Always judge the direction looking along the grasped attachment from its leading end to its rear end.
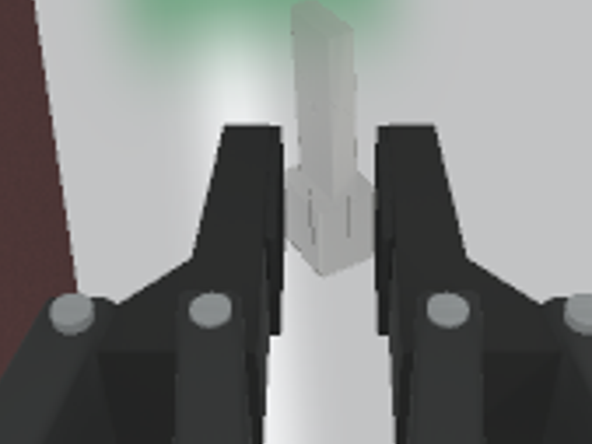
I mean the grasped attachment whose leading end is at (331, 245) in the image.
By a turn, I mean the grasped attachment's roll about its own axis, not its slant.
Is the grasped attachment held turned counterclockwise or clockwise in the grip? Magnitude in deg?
Clockwise, 30°
